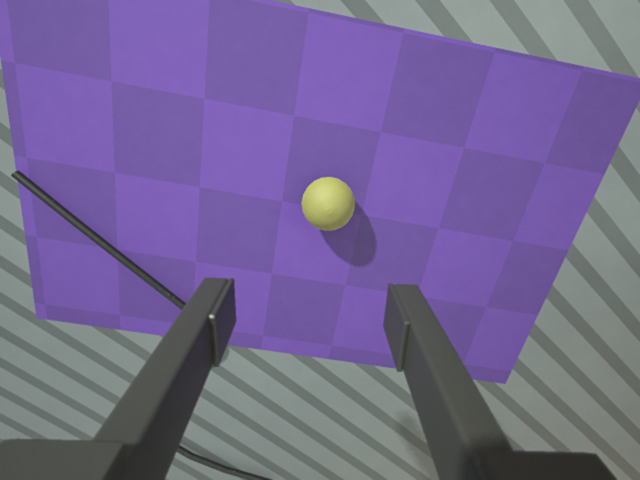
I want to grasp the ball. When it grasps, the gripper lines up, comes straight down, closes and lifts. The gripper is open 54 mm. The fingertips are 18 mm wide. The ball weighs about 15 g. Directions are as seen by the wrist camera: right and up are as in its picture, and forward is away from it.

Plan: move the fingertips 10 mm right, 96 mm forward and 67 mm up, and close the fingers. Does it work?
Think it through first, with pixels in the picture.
Open fingertips: [288, 169] and [371, 172]
Their height above the table: 21 mm
Way in: clear.
The fingers overlap it by 9 mm from their tips.
They meet a corner or a slope.
That's too steep for friction to hold.
Answer: No
